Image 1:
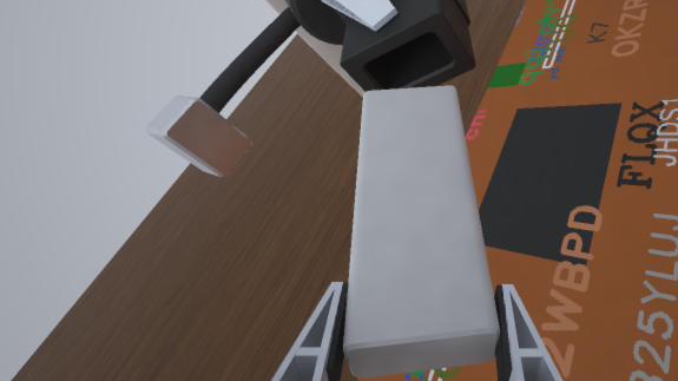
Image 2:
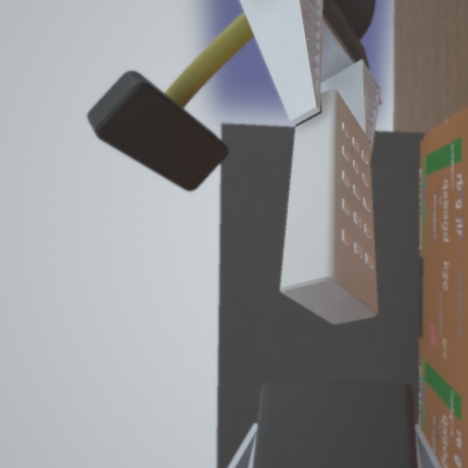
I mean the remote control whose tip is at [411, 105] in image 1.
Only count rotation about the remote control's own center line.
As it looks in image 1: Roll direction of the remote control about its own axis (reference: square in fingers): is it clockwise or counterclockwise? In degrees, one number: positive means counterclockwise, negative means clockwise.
3
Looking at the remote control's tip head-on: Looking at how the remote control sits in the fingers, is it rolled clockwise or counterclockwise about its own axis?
Clockwise
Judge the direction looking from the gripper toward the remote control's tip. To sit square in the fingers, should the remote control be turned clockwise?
Yes
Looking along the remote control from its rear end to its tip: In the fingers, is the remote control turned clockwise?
No
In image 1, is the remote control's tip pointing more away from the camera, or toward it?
Away
